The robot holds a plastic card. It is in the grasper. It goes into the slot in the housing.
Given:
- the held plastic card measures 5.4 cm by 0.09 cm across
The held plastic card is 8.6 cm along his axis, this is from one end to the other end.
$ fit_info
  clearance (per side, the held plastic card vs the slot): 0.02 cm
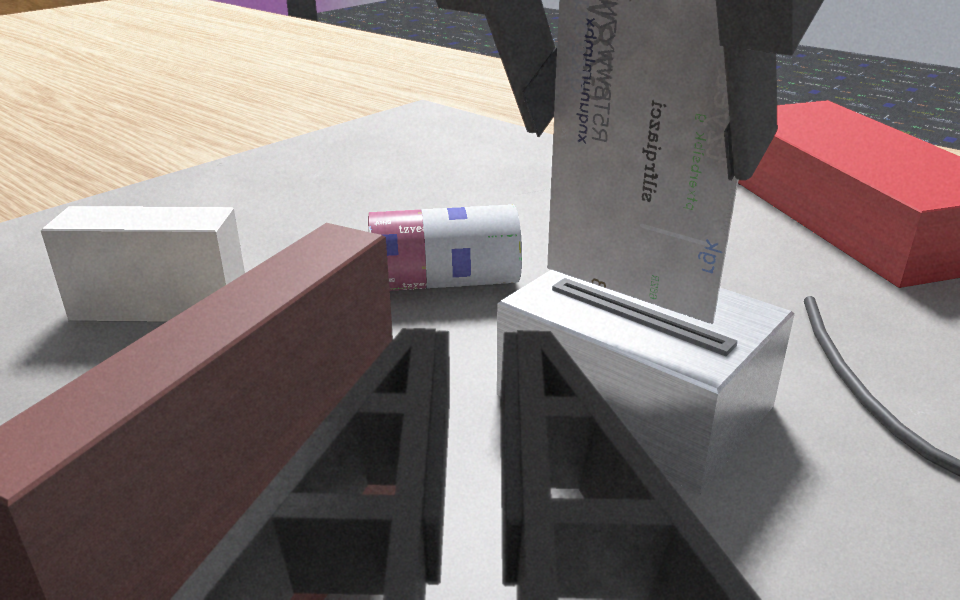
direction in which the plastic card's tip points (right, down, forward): [0.00, 0.86, 0.51]
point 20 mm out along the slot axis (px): (645, 253)
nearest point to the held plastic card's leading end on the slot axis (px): (642, 282)
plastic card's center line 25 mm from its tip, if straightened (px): (633, 216)

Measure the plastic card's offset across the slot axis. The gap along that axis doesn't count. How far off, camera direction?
8.4 mm too close to the camera.

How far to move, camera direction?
8.4 mm away from the camera.
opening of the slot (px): (639, 311)
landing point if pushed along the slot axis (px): (622, 323)

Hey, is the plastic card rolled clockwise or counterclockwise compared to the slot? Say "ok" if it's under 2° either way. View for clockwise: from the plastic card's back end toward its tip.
counterclockwise

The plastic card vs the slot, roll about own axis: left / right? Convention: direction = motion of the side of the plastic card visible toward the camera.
right

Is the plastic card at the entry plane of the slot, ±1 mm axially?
no
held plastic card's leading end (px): (625, 294)
